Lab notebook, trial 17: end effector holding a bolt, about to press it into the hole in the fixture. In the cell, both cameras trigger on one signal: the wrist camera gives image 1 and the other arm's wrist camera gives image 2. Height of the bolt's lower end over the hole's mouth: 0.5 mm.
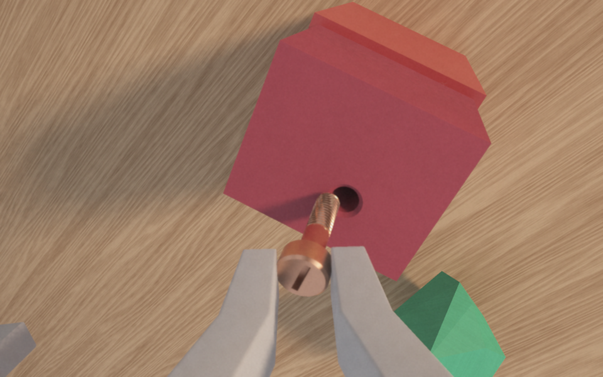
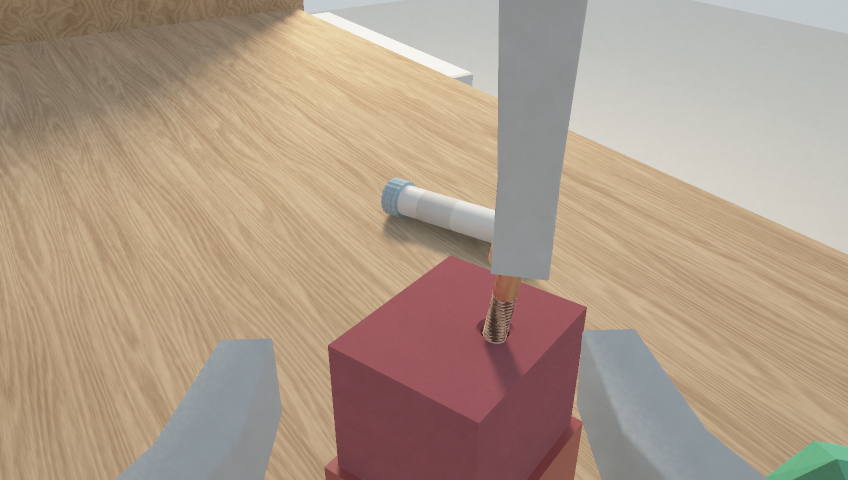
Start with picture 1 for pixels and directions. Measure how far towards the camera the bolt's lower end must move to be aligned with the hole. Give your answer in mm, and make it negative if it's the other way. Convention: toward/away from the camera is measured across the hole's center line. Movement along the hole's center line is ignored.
1.5
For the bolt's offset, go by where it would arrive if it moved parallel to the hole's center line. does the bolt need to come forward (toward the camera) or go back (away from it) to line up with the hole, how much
forward, 1.5 mm
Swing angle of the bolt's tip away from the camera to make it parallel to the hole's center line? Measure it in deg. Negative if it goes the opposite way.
8
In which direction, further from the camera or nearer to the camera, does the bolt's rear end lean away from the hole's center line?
Further
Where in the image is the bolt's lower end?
(328, 201)
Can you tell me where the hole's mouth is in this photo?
(344, 201)
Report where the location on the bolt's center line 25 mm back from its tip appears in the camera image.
(304, 269)
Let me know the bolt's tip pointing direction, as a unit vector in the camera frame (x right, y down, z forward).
[0.25, -0.54, 0.81]
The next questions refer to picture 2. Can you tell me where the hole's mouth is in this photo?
(495, 328)
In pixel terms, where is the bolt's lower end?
(494, 336)
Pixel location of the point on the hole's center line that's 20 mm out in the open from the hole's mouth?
(499, 260)
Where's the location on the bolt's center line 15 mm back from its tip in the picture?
(506, 287)
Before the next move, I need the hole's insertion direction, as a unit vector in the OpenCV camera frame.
[0.00, 0.86, 0.50]
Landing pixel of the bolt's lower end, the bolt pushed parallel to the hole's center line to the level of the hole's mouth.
(494, 338)
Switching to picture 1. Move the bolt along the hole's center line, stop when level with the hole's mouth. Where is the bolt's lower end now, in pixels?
(328, 200)
